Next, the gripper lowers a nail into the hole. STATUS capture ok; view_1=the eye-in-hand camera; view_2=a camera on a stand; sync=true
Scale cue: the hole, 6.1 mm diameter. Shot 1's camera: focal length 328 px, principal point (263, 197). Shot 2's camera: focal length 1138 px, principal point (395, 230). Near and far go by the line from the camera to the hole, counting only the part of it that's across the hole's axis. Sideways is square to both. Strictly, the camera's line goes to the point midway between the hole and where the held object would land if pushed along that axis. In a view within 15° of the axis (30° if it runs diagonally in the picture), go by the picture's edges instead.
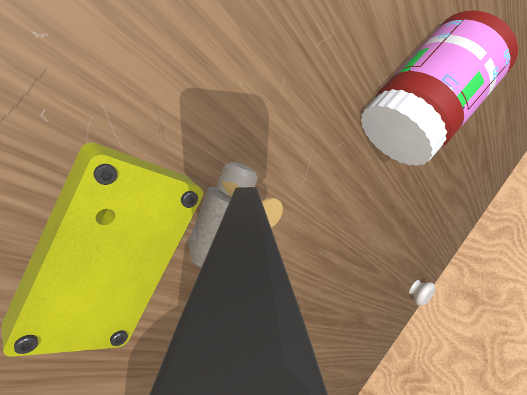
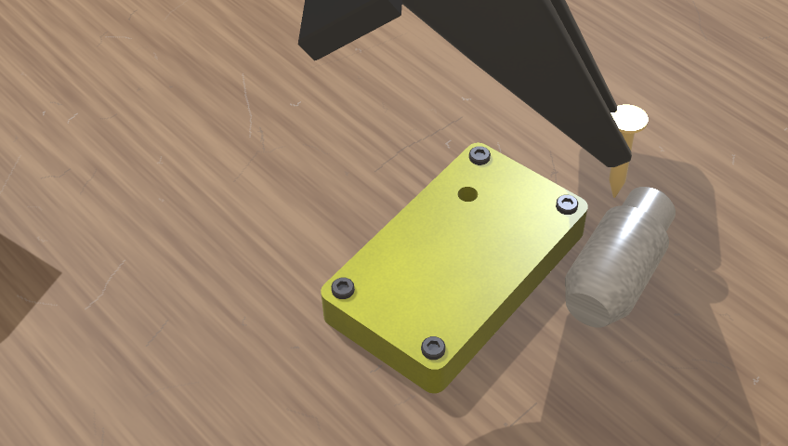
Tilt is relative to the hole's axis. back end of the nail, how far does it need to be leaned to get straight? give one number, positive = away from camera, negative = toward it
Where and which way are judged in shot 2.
-3°

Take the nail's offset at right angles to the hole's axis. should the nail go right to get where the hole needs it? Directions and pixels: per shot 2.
no
